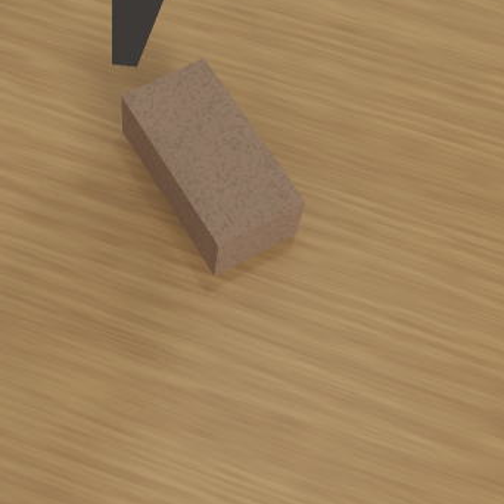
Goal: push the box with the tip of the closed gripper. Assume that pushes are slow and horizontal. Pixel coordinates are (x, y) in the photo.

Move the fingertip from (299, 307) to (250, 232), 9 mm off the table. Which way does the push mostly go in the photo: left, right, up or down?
up

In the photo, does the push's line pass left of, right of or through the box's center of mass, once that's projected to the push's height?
Through it

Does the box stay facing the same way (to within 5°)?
Yes
